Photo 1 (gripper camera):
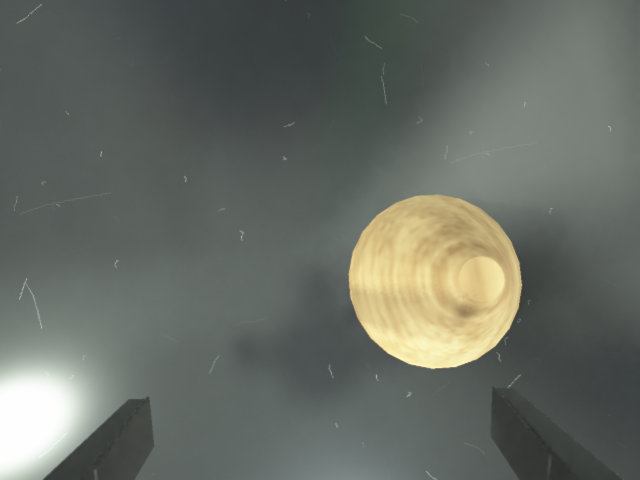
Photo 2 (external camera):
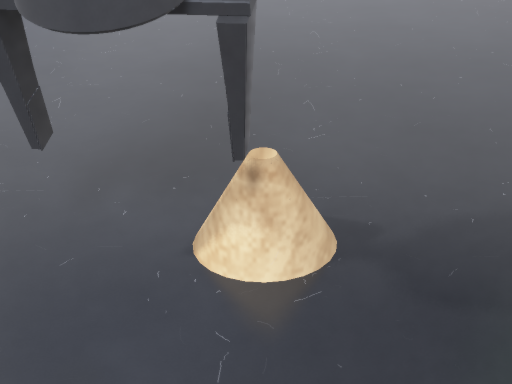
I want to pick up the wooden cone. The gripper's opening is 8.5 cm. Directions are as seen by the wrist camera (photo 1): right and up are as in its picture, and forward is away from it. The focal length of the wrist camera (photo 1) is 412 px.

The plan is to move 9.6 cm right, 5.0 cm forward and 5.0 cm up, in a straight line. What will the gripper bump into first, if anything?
The wooden cone

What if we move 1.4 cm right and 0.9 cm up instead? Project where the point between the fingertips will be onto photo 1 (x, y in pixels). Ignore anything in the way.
(376, 379)

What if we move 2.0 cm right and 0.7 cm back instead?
(406, 429)
